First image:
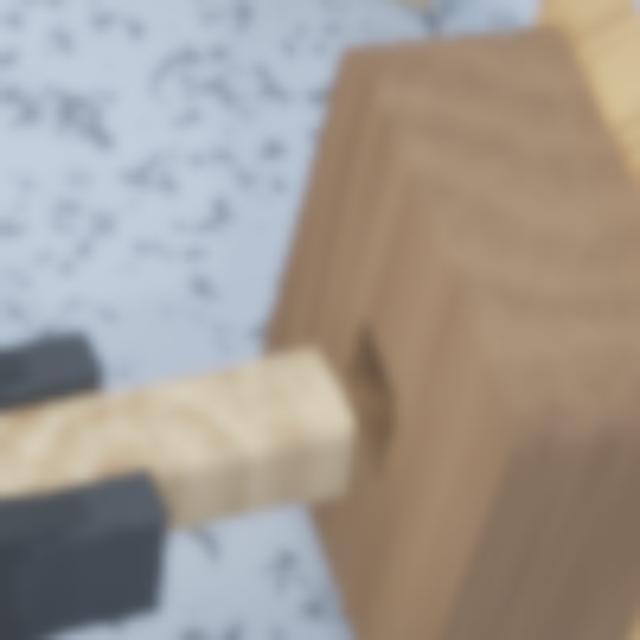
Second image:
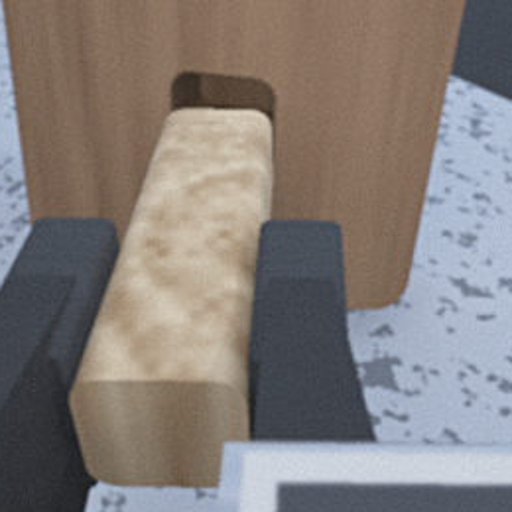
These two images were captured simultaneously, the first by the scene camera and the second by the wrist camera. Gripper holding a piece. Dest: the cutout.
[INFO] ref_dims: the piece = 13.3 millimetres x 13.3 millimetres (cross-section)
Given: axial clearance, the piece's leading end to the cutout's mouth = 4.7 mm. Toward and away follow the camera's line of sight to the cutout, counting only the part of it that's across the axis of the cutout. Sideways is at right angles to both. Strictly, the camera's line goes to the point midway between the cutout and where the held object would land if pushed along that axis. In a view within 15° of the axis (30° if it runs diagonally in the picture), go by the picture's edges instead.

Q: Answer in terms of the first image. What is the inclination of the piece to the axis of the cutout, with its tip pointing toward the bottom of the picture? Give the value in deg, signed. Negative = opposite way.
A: -5
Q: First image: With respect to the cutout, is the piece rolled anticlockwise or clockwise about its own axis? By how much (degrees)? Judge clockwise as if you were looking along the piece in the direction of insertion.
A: Anticlockwise, 4°
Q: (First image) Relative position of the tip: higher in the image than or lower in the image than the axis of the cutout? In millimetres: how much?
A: Lower, 1.7 mm
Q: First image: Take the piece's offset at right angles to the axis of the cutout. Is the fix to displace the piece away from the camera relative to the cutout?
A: No
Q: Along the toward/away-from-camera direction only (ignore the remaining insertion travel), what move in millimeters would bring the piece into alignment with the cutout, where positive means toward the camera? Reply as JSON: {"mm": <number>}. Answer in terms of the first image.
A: {"mm": 1.1}
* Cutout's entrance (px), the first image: (368, 400)
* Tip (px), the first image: (326, 421)
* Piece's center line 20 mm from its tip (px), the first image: (156, 459)
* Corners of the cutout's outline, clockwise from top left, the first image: (361, 314), (399, 410), (375, 486), (338, 391)
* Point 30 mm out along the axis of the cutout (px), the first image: (107, 433)
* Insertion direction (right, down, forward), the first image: [0.98, -0.12, 0.17]
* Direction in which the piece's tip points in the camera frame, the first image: [0.96, -0.21, 0.17]
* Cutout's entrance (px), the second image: (221, 125)
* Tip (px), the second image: (220, 155)
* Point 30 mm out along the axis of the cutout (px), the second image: (166, 264)
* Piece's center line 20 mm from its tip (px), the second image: (199, 258)
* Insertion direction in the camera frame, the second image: [0.07, -0.48, 0.87]
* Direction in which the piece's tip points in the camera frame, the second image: [0.01, -0.54, 0.84]
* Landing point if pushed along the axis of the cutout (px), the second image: (226, 138)
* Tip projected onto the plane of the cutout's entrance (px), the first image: (366, 416)
